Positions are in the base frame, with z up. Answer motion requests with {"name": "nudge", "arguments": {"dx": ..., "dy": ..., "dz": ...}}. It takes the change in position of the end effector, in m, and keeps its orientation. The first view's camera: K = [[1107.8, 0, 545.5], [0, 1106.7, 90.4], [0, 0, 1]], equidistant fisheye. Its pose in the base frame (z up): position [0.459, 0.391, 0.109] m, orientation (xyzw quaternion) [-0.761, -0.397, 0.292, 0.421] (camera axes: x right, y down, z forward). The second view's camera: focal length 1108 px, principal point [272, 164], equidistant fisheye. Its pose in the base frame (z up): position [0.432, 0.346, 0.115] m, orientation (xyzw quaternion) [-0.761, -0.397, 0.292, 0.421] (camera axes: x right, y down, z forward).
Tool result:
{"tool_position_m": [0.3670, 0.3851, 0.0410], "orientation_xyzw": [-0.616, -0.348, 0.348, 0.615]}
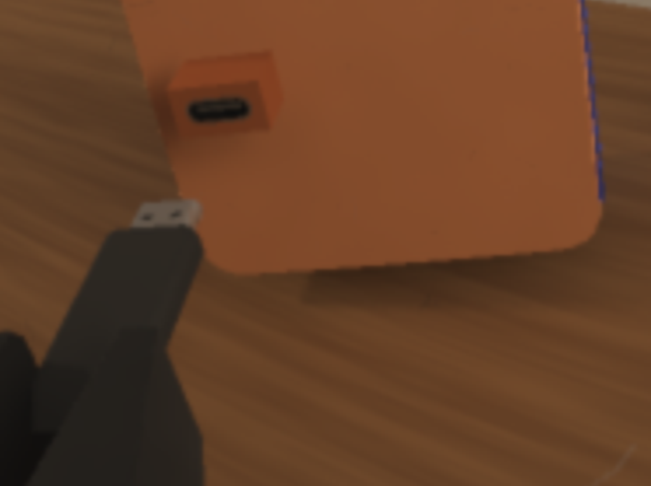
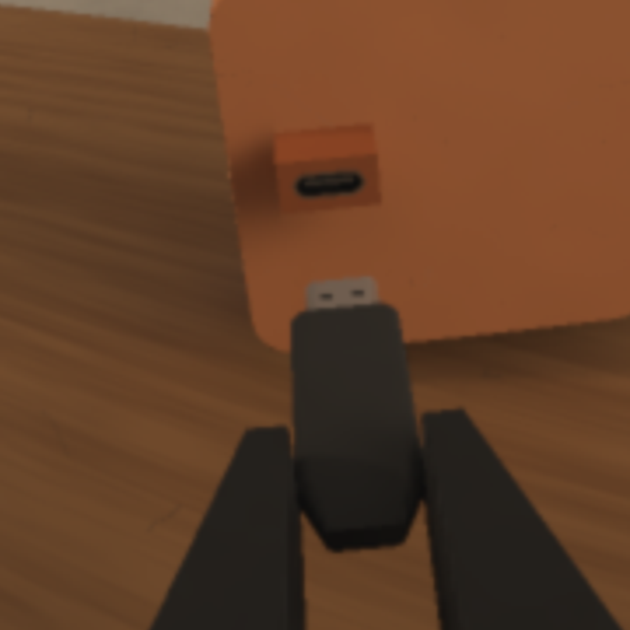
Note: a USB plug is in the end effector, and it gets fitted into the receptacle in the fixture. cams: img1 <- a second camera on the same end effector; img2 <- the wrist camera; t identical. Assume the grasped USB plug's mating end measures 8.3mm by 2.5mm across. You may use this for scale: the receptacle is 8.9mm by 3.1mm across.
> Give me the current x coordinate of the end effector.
0.3670
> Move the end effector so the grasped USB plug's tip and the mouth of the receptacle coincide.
{"name": "nudge", "arguments": {"dx": -0.0209, "dy": 0.0122, "dz": 0.0000}}
